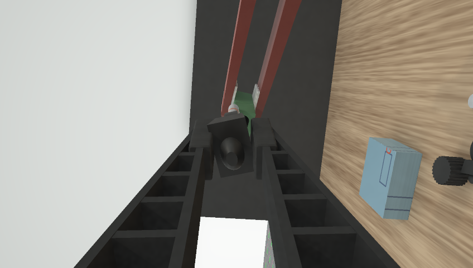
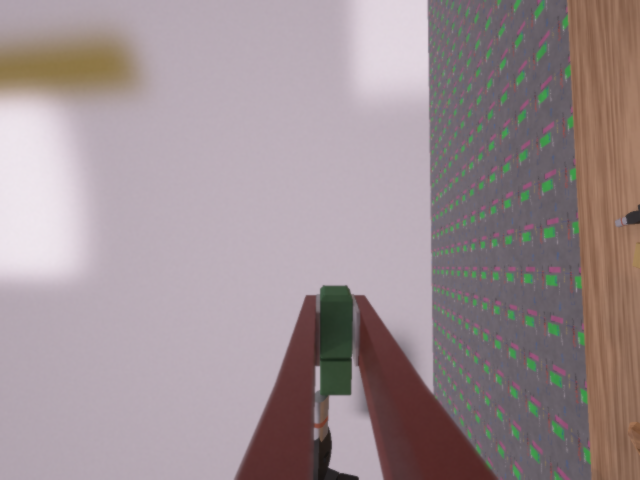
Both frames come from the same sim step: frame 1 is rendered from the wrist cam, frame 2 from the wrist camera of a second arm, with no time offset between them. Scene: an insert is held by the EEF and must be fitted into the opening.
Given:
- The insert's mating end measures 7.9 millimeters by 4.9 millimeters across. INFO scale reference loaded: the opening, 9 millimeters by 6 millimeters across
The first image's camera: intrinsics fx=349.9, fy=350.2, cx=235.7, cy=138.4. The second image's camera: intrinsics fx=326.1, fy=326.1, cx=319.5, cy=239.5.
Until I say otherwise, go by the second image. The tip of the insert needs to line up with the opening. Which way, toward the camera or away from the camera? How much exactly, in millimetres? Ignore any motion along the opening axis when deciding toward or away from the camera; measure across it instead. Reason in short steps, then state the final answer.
The second image: leading end at (320, 395), opening at (335, 383)
The first image: leading end at (234, 111), opening at (242, 123)
Let g be the gap along the axis, d the offset away from the second image's camera, and s the offset to the right in the second image
s ≈ -5.1 mm
In the second image it looks 4.1 mm out along the axis: 0.84 g - 0.55 d - 0.01 s = 4.1
In the first image it looks -6.1 mm out along the axis: 0.36 g + 0.89 d + 0.27 s = -6.1
Solving: g = 1.1 mm, d = -5.7 mm
Final answer: Away, 5.7 mm

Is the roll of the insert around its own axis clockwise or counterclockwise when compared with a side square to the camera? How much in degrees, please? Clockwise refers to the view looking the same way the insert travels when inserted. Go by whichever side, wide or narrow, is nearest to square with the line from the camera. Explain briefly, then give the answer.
Across its leading end, its midline runs from (313, 393) to (326, 398)
Square to the camera, that would run from (313, 395) to (327, 396)
So it's rolled about 25° counterclockwise
Final answer: Counterclockwise, 25 degrees

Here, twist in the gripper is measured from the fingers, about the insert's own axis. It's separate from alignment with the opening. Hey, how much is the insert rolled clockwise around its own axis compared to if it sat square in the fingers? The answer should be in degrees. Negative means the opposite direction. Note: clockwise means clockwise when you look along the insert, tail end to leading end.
-12

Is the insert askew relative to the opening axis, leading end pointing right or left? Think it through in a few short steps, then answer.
Leading end at (320, 395)
30 mm back along its center line: (317, 475)
If it were straight, that would be at (320, 472)
The difference has a component of 3.0 px left
At about 2.83 px/mm, that's 3.0 / 2.83 = 1.1 mm
Its tail end leans asin(1.1 / 30) = 2° that way, so its leading end points right
Final answer: Right

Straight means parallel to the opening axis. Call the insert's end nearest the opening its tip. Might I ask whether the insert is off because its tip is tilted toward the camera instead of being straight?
No

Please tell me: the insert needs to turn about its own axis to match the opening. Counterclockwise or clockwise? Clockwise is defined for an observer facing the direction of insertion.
Clockwise
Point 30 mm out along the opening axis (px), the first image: (244, 150)
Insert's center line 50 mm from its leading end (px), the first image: (232, 151)
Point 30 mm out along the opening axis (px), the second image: (334, 457)
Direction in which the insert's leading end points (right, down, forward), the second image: [0.04, -0.99, -0.12]
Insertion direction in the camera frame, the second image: [0.00, -0.99, -0.16]
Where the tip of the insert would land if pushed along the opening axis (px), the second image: (320, 393)
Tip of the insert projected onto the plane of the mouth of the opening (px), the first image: (234, 111)

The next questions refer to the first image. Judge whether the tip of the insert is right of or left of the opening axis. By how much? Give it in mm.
Left, 3.4 mm

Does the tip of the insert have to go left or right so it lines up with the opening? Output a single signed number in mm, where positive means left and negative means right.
-3.4
